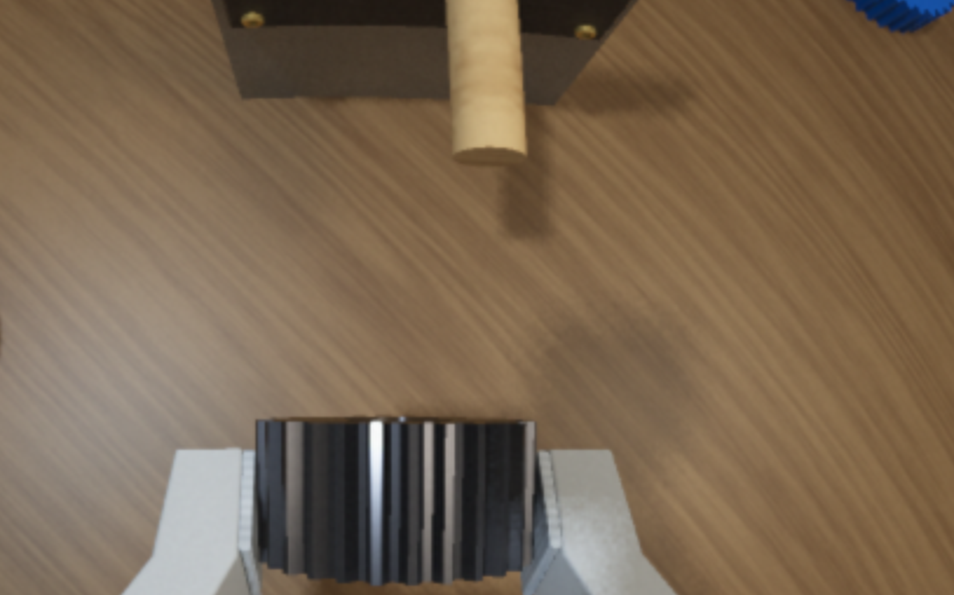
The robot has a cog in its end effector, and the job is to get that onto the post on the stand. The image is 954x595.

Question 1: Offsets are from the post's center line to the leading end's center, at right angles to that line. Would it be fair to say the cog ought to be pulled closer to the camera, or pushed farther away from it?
pushed

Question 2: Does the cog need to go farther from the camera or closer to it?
Farther from the camera, by 18.8 mm.

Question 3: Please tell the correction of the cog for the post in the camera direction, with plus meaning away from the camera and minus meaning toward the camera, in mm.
+18.8 mm

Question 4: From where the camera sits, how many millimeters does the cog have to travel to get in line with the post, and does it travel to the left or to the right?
15.2 mm, to the right
